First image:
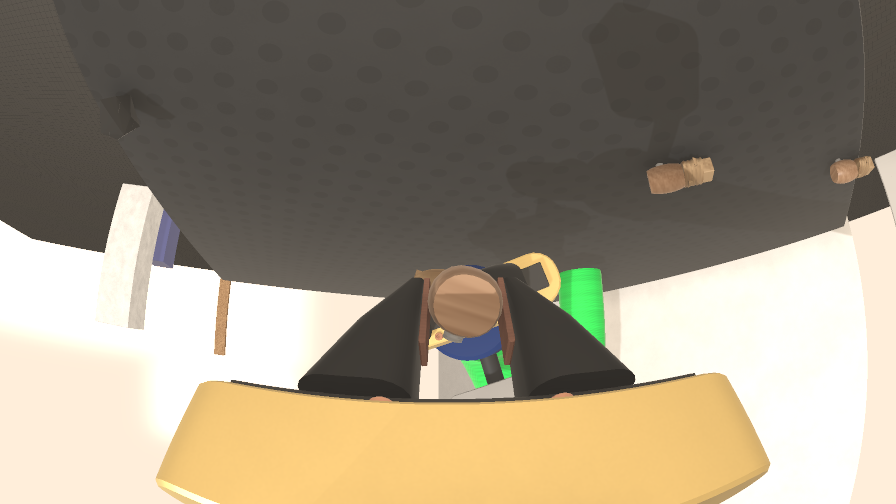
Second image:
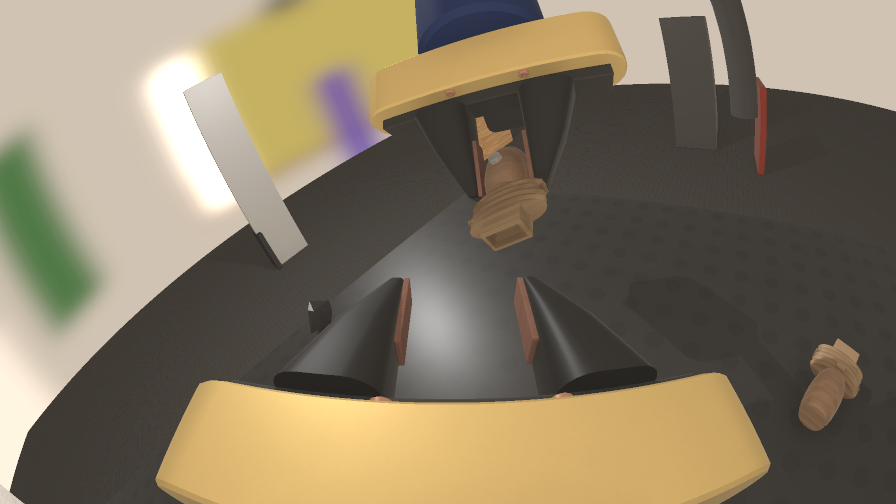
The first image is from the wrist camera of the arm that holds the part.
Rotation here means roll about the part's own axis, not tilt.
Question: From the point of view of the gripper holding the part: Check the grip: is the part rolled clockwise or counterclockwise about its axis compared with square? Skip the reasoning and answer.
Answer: Clockwise
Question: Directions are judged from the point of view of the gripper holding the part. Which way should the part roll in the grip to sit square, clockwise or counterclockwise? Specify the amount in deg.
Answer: Counterclockwise, 18 degrees
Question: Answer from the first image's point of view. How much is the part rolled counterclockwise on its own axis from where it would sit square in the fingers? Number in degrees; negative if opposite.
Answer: -18
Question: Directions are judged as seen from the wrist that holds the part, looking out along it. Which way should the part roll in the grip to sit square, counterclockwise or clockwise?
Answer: Counterclockwise
